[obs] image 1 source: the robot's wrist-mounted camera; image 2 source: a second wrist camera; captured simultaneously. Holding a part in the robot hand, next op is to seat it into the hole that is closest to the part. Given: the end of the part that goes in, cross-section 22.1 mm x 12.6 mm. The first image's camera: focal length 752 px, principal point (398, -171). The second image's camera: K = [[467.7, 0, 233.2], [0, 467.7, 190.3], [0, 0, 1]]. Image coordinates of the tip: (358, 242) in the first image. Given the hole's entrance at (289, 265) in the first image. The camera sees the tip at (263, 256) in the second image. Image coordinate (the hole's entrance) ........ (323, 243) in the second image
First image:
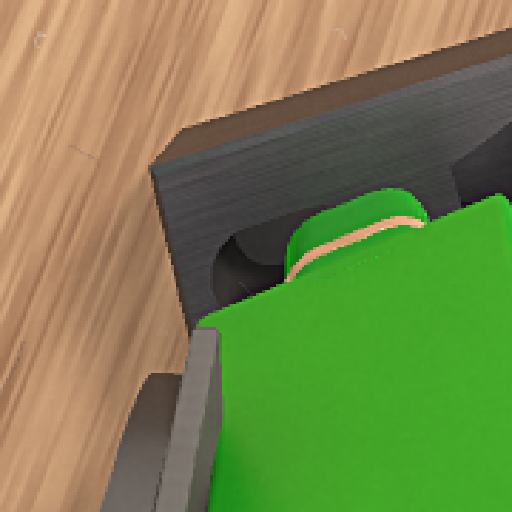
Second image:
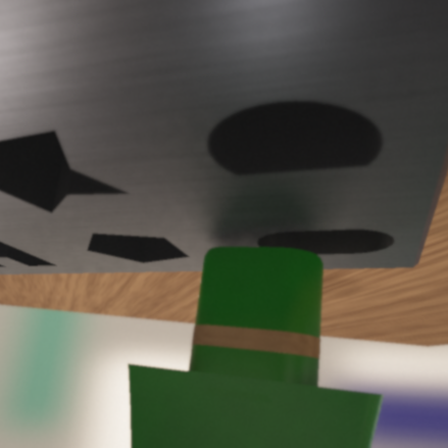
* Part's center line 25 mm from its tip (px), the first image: (373, 321)
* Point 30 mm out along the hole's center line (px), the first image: (268, 381)
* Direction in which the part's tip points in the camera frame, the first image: [-0.13, 0.16, 0.98]
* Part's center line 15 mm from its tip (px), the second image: (255, 341)
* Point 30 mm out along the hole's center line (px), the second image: (328, 434)
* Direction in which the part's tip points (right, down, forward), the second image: [0.11, -0.92, 0.37]
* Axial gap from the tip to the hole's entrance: 1.8 mm
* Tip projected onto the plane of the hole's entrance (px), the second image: (263, 246)
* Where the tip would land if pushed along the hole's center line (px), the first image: (358, 237)
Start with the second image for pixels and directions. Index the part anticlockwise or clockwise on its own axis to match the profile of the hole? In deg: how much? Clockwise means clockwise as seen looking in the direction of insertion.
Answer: 3° clockwise
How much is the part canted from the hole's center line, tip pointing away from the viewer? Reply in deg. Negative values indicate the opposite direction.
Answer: -1
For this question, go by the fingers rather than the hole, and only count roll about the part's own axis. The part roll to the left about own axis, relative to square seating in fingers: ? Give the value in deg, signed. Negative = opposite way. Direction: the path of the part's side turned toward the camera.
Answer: 23
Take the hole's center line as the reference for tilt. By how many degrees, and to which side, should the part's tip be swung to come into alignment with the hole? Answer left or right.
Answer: 4 degrees, left
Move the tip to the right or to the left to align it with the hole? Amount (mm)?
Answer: 10.8 mm right
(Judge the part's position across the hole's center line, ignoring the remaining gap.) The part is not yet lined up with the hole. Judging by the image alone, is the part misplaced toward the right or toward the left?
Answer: Toward the left
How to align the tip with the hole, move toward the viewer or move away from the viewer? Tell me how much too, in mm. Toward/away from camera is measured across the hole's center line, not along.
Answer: 2.4 mm toward
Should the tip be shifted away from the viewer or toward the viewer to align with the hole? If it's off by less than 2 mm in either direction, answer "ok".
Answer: Toward
